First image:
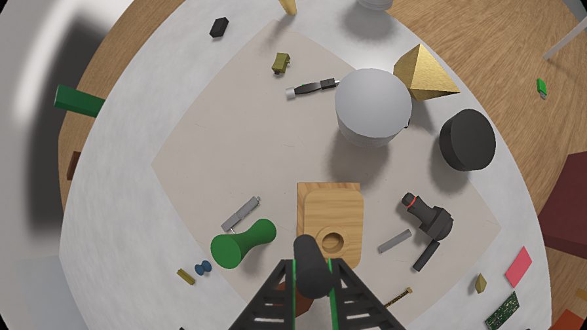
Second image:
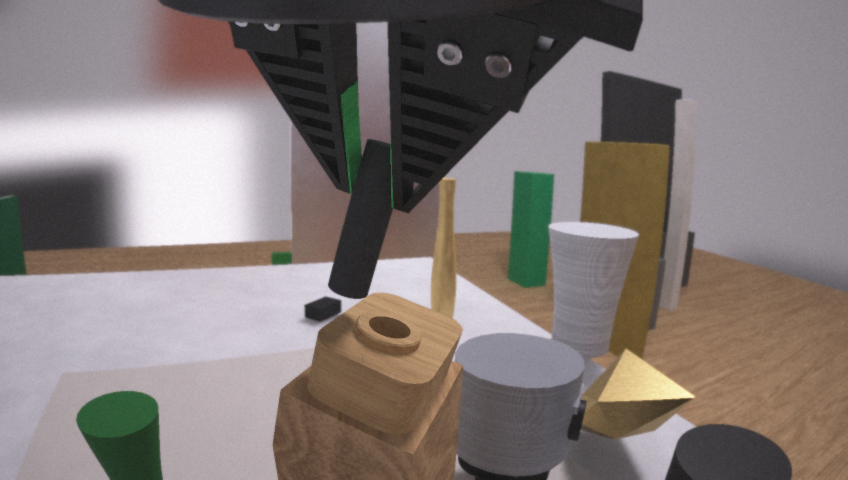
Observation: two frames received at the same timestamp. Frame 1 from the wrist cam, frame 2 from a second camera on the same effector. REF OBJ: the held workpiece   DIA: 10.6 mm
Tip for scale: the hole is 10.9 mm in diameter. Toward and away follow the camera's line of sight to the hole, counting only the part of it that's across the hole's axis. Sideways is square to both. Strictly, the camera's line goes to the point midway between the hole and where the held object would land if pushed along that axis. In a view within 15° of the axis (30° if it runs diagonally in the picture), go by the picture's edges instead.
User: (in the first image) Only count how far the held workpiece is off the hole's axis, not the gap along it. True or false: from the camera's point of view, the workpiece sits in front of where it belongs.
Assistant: True
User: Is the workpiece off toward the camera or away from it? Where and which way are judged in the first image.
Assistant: toward
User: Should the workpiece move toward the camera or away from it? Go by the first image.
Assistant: away
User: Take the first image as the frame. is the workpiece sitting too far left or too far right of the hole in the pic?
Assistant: too far left
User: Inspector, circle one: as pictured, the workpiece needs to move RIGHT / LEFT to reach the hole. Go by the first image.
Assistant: Right
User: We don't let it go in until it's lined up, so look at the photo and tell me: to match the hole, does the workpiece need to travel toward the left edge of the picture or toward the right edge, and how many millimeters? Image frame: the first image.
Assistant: Toward the right edge, 12.2 mm
